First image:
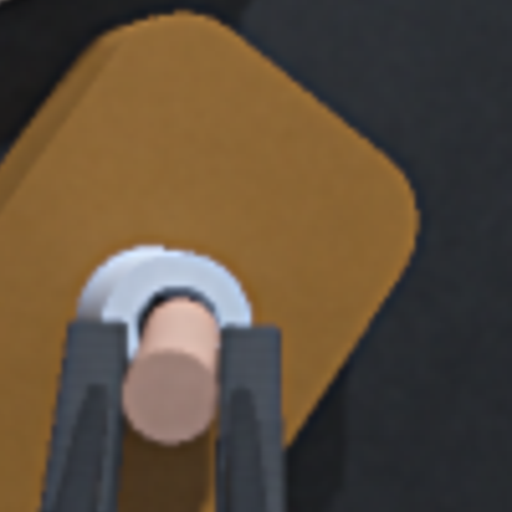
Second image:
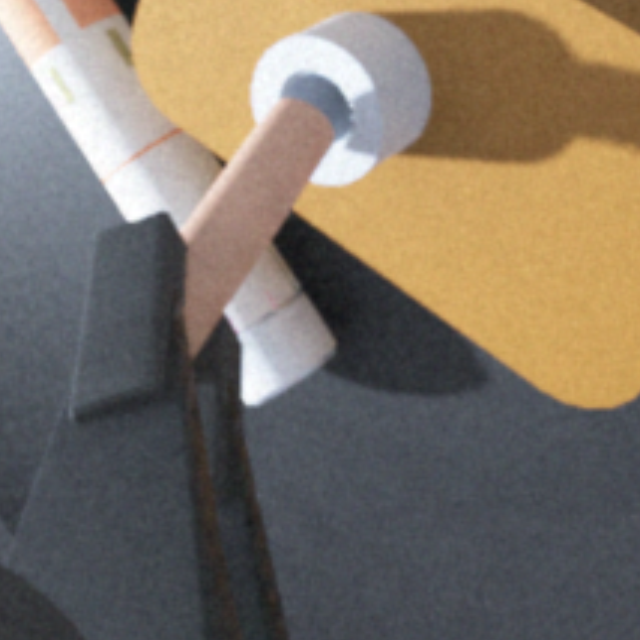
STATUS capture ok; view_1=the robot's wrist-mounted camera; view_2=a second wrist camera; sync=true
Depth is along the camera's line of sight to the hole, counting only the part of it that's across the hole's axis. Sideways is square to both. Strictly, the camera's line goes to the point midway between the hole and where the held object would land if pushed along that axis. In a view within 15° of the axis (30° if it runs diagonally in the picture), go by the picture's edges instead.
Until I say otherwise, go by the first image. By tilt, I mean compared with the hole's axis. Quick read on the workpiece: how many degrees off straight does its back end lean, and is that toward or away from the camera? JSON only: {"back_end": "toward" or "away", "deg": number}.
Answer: {"back_end": "toward", "deg": 18}

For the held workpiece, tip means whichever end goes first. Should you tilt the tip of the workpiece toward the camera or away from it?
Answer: toward

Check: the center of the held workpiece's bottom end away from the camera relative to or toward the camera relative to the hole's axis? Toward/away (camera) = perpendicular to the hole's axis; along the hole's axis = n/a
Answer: toward

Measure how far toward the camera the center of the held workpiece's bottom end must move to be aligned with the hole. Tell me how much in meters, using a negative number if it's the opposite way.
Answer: -0.0007

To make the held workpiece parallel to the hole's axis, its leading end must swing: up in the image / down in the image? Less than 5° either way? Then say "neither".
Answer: down

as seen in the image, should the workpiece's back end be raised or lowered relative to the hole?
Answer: it should be raised.
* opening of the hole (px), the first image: [177, 332]
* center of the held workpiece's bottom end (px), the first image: [181, 337]
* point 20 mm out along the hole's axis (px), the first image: [231, 349]
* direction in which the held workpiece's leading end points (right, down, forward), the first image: [0.00, -0.03, 1.00]
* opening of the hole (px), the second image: [315, 111]
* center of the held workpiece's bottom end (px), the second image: [301, 127]
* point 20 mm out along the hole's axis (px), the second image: [222, 163]
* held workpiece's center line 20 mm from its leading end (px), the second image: [229, 231]
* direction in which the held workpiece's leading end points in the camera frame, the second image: [0.46, -0.62, 0.63]
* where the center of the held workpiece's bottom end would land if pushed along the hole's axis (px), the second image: [318, 117]
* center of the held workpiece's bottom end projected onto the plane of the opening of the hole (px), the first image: [171, 334]
